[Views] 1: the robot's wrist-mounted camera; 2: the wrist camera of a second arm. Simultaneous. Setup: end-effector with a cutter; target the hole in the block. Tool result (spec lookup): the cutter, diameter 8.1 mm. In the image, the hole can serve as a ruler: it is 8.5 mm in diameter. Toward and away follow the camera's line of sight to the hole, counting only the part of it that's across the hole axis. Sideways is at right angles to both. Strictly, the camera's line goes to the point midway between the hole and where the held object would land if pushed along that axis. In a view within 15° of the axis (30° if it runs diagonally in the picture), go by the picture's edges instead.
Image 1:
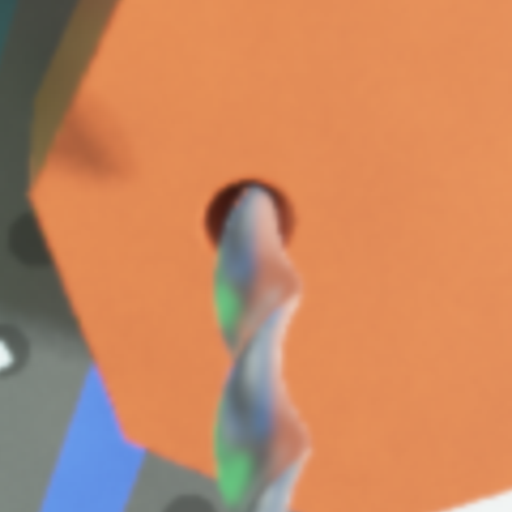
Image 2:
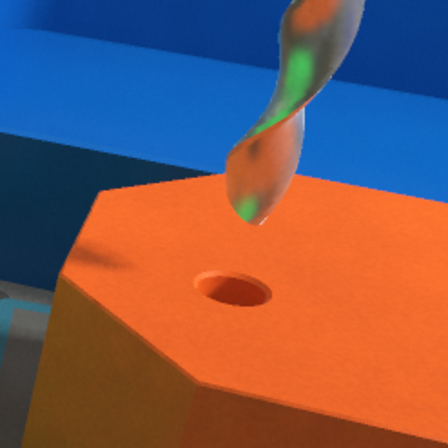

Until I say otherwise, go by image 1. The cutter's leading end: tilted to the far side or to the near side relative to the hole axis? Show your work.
If it were straight, the cutter would be seen about 19° from end-on
It's seen about 37° from end-on
Its rear end leans 37 - 19 = 18° to the far side, so its leading end points to the near side
Final answer: Near side

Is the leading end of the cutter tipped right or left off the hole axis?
Right

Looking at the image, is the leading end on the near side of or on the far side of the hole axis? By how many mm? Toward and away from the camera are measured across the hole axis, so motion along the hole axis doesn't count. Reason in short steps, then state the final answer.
Image 1: leading end at x=256, y=221, hole at x=246, y=223
Image 2: leading end at x=244, y=203, hole at x=232, y=288
Let g be the gap along the axis, d the offset away from image 1's camera, and s the offset to the right in image 1
s ≈ 0.9 mm
In image 1 it looks 0.1 mm out along the axis: 0.33 g + 0.94 d - 0.01 s = 0.1
In image 2 it looks 10.4 mm out along the axis: 0.91 g - 0.33 d + 0.27 s = 10.4
Solving: g = 9.9 mm, d = -3.4 mm
Final answer: 3.4 mm to the near side
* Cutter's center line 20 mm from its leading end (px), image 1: x=260, y=364
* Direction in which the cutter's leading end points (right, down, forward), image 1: [0.07, -0.76, 0.64]
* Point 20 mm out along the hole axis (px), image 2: x=276, y=137
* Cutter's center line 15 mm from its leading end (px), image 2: x=284, y=107
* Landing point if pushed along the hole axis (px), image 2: x=224, y=275
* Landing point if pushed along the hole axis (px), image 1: x=248, y=188
